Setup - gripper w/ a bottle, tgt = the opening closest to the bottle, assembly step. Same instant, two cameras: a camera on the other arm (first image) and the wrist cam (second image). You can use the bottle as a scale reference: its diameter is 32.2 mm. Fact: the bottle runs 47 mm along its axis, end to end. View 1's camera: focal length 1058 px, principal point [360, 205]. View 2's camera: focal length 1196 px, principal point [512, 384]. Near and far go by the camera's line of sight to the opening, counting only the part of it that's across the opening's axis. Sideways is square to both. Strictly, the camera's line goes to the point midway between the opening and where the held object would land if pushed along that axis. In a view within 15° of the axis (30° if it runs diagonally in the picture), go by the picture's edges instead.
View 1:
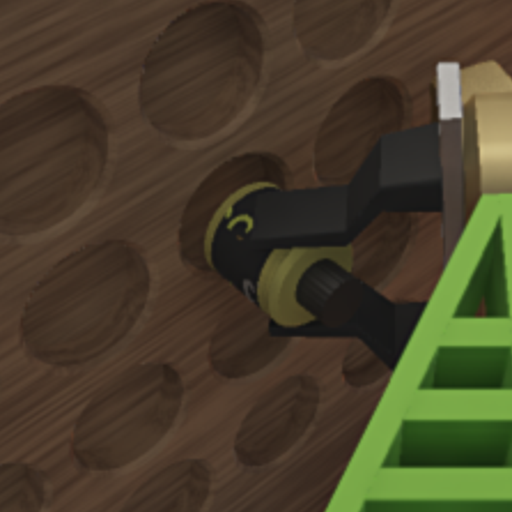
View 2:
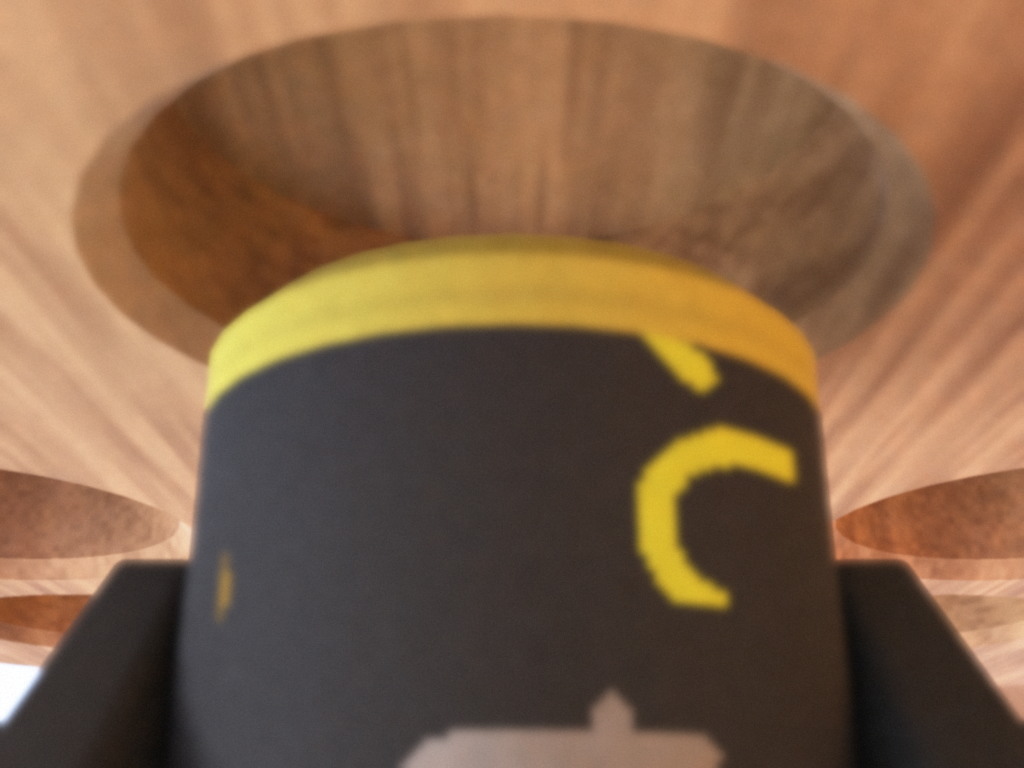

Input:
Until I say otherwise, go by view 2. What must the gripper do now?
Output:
It's lined up and straight, so push it straight in.

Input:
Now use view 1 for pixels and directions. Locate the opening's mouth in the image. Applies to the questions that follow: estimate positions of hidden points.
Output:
[238, 216]

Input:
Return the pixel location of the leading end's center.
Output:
[243, 225]

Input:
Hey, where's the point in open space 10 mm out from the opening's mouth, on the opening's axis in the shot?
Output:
[257, 232]

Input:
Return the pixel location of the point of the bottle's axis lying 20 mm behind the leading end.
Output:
[283, 257]

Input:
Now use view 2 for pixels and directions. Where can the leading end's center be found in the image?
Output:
[512, 358]

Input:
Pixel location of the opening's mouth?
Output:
[504, 283]

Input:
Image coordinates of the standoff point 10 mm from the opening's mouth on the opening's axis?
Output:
[503, 455]

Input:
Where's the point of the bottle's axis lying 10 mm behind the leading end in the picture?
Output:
[512, 536]

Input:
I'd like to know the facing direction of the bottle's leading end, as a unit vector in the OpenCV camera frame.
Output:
[0.00, -0.93, 0.37]

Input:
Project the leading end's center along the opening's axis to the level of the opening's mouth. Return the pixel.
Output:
[512, 293]

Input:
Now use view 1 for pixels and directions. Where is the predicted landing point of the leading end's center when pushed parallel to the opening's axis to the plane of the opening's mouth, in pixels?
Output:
[235, 219]

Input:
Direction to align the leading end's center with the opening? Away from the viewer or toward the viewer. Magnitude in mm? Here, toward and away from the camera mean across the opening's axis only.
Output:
away, 0.2 mm
